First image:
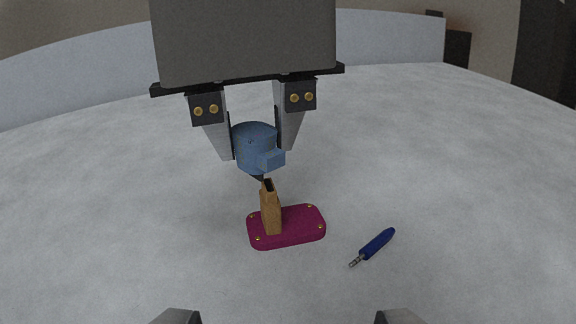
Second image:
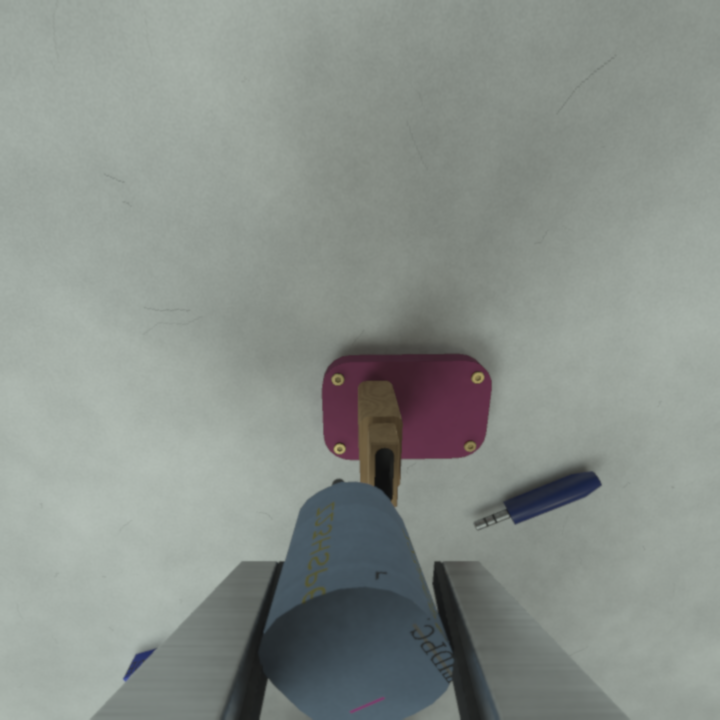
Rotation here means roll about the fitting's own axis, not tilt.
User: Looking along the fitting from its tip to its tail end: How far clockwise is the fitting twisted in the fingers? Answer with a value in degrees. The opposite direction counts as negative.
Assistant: +29
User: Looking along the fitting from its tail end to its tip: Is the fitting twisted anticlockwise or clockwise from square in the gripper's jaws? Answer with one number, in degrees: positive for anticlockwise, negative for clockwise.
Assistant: +29
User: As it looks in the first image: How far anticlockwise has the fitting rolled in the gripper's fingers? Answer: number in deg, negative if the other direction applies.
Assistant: +29
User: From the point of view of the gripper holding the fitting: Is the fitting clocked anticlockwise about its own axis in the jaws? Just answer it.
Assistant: Yes
